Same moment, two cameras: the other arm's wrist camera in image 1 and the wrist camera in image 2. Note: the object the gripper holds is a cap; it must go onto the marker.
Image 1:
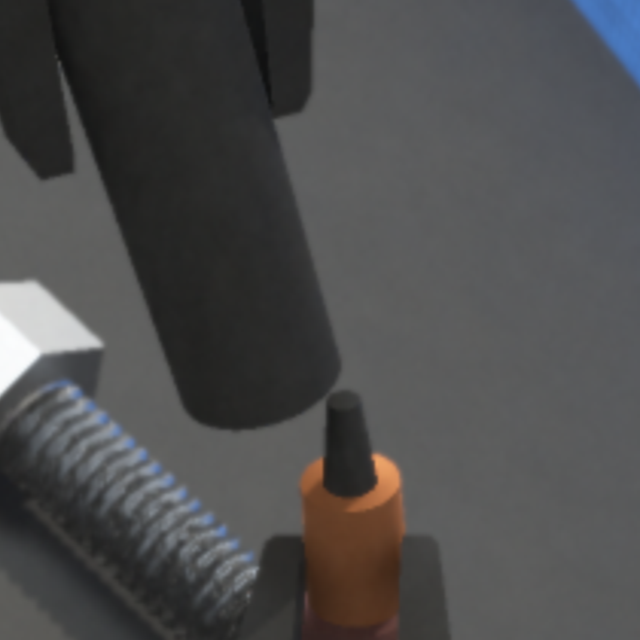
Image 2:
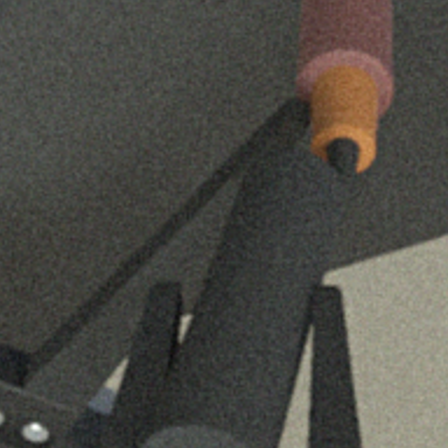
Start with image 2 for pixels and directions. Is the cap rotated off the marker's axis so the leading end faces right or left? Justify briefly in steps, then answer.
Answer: Leading end at (293, 190)
30 mm back along its center line: (240, 357)
If it were straight, that would be at (282, 380)
The difference has a component of 42.1 px left
At about 9.73 px/mm, that's 42.1 / 9.73 = 4.3 mm
Its rear end leans asin(4.3 / 30) = 8° that way, so its leading end points right
=> right
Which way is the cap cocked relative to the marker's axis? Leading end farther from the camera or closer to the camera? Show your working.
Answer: Leading end at (293, 190)
30 mm back along its center line: (240, 357)
If it were straight, that would be at (282, 380)
The difference has a component of 17.7 px closer to the camera
At about 6.47 px/mm, that's 17.7 / 6.47 = 2.7 mm
Its rear end leans asin(2.7 / 30) = 5° that way, so its leading end points farther from the camera
=> farther
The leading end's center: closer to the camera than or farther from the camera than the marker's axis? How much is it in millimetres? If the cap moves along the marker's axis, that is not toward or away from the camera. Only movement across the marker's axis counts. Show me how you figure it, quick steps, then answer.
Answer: Image 2: leading end at (293, 190), marker at (342, 191)
Image 1: leading end at (262, 383), marker at (343, 400)
Let g be the gap along the axis, d the offset away from image 2's camera, and s the offset to the right in image 2
s ≈ -5.8 mm
In image 2 it looks 0.1 mm out along the axis: 0.65 g + 0.76 d + 0.02 s = 0.1
In image 1 it looks 1.6 mm out along the axis: 0.82 g - 0.52 d + 0.22 s = 1.6
Solving: g = 2.4 mm, d = -1.8 mm
=> 1.8 mm closer
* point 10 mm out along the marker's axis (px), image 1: (334, 287)
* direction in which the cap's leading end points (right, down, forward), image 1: [0.18, 0.74, 0.65]
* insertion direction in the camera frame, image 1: [0.01, 0.74, 0.67]
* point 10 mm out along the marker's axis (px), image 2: (340, 247)
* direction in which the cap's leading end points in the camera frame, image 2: [0.16, -0.64, 0.75]
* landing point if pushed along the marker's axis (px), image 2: (294, 177)
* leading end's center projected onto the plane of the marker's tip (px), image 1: (265, 410)
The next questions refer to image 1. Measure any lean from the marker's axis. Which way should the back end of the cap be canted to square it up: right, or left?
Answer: It should be canted right.
